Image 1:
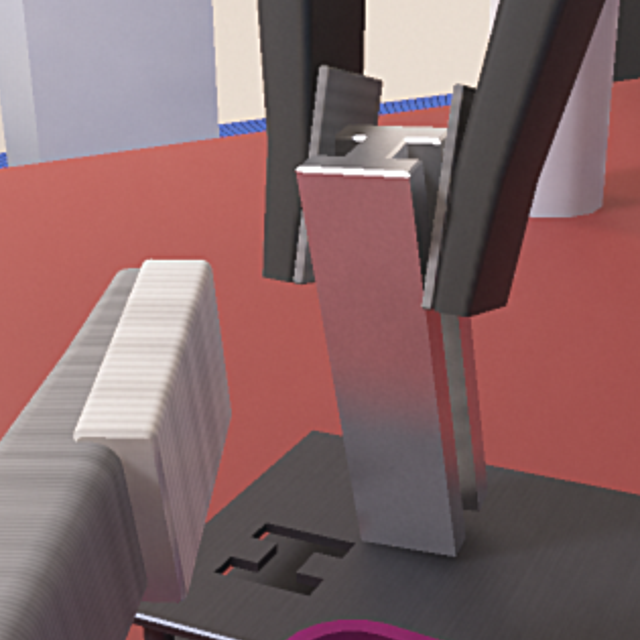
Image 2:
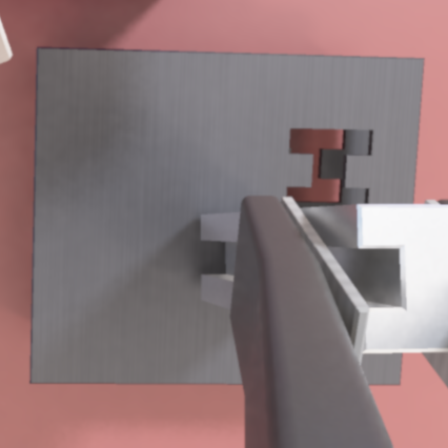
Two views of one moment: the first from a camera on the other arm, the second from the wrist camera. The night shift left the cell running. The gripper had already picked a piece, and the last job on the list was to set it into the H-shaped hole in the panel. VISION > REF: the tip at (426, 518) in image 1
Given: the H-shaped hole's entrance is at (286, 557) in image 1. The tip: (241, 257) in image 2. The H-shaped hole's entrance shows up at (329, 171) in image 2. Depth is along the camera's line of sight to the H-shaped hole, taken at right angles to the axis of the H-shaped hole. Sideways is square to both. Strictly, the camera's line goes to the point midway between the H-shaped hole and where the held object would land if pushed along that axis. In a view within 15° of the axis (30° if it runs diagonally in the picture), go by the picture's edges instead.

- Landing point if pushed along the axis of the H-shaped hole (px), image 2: (238, 254)
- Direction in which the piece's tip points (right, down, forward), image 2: [-0.12, 0.08, 0.99]
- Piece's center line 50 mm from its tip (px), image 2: (349, 268)
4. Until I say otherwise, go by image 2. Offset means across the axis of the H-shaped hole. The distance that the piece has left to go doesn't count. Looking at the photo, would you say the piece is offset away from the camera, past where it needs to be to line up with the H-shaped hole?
No
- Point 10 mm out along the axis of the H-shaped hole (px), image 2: (347, 177)
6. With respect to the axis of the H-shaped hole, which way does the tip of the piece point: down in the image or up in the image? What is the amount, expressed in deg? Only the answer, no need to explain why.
Down, 11°
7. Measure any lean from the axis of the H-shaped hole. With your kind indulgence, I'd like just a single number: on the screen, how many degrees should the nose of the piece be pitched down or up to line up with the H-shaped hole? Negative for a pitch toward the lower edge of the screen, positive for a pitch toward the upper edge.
+11°
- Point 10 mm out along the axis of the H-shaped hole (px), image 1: (284, 507)
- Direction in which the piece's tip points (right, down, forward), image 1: [0.10, 0.84, 0.53]
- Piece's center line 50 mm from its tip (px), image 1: (392, 275)
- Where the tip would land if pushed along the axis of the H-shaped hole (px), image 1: (426, 529)
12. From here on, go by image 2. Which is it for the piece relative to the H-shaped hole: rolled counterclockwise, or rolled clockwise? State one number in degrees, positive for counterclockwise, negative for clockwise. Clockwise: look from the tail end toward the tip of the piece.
1
